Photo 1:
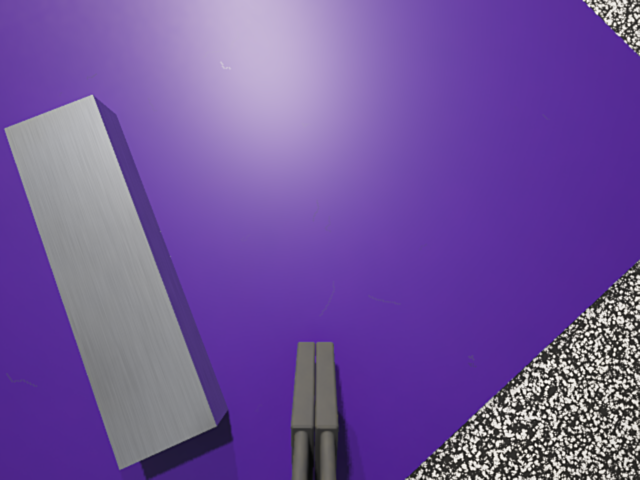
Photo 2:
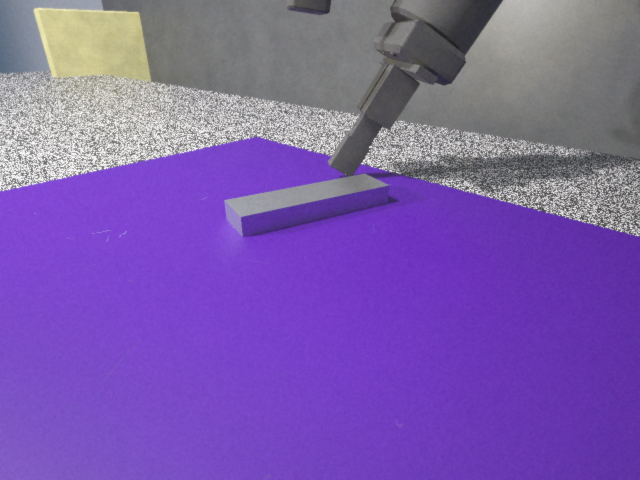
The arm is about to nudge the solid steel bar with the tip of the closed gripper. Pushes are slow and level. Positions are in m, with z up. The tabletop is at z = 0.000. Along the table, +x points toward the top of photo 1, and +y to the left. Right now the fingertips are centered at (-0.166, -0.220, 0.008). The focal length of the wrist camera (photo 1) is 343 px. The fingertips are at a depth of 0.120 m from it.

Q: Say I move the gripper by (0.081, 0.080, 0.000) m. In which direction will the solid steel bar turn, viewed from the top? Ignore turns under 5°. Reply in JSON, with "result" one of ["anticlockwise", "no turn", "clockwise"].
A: {"result": "anticlockwise"}
